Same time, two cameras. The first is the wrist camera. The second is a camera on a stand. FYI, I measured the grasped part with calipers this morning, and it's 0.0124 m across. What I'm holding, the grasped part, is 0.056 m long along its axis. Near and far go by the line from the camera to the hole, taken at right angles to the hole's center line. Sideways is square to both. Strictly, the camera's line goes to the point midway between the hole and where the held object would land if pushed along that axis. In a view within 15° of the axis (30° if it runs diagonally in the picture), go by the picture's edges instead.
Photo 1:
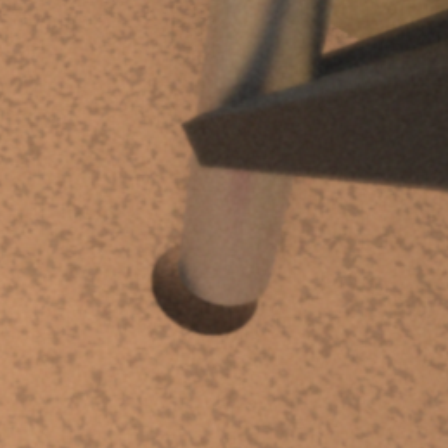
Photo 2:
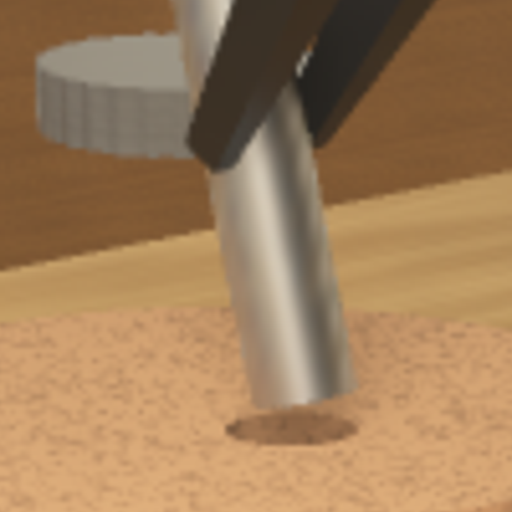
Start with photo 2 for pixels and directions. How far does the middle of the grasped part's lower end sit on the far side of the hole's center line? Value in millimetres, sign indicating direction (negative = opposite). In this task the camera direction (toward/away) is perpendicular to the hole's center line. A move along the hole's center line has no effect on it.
1.7
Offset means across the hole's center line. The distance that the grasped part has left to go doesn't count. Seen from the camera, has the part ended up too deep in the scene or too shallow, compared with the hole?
Too deep
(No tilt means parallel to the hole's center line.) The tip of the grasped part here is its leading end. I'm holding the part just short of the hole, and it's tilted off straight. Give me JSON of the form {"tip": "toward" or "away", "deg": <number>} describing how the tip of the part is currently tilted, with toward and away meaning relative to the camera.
{"tip": "toward", "deg": 9}
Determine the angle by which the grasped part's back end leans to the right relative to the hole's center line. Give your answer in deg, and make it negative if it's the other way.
-10
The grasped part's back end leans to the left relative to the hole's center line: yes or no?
yes
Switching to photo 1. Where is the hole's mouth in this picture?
(204, 287)
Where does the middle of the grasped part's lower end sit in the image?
(223, 269)
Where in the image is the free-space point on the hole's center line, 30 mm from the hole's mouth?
(266, 173)
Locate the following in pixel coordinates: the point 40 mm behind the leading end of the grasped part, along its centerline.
(262, 49)
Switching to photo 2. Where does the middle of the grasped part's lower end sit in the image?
(305, 397)
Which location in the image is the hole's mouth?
(291, 429)
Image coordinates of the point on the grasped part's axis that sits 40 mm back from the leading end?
(238, 61)
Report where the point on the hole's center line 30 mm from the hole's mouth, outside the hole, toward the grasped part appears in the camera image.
(286, 180)
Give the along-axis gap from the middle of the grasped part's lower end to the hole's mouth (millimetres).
3.4 mm
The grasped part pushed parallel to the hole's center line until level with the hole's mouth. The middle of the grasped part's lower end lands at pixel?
(305, 425)
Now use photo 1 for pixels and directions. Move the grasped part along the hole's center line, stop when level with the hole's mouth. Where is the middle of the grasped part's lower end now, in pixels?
(217, 280)
